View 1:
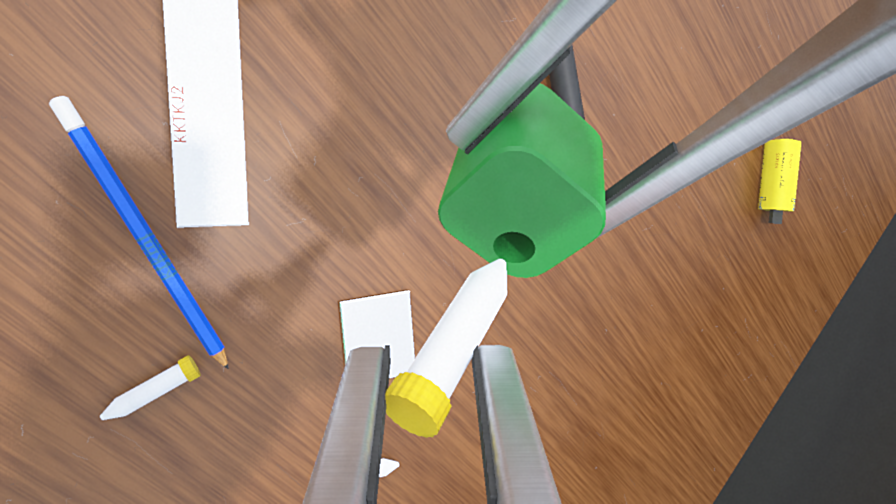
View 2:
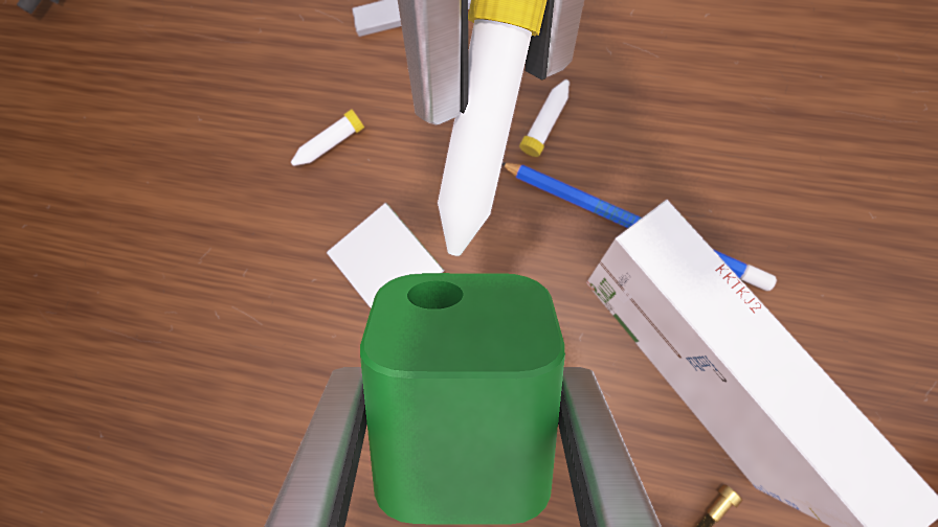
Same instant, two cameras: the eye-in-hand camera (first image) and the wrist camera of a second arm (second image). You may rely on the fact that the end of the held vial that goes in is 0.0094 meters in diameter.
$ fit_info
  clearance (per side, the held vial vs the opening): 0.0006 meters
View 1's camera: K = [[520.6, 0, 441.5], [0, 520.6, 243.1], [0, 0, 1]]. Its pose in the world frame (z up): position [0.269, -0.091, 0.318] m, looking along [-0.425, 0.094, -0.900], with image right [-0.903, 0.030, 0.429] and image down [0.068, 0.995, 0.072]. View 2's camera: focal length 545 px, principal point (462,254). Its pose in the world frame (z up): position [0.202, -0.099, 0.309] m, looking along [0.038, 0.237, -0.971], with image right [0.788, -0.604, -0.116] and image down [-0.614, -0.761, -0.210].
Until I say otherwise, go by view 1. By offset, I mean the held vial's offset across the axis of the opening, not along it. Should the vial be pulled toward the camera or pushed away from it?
pushed
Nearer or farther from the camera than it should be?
nearer
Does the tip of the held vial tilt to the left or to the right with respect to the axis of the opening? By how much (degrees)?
Right, 15°
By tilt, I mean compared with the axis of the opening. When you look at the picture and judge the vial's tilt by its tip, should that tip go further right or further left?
The tip should go further left.
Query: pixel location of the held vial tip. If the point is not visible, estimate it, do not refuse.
(501,262)
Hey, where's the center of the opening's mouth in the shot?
(514,247)
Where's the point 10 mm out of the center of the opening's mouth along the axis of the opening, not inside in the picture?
(509,276)
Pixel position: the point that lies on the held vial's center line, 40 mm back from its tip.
(418,399)
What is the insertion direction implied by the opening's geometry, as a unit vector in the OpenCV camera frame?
[0.20, -0.66, 0.73]
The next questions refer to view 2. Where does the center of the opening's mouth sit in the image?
(435,294)
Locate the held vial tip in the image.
(454,253)
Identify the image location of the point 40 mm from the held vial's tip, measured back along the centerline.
(505,16)
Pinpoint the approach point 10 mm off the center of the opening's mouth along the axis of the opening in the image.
(434,246)
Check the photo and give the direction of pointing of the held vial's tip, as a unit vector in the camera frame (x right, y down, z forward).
[-0.21, 0.94, 0.28]
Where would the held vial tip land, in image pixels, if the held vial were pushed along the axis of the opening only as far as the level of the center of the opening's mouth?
(454,296)
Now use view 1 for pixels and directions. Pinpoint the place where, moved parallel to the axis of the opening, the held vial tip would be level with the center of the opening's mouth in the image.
(505,237)
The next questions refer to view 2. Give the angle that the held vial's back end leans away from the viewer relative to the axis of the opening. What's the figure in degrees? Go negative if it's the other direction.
9
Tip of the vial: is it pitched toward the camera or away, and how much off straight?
Toward, 9°
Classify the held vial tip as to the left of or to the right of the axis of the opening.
Right
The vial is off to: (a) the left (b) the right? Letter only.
b
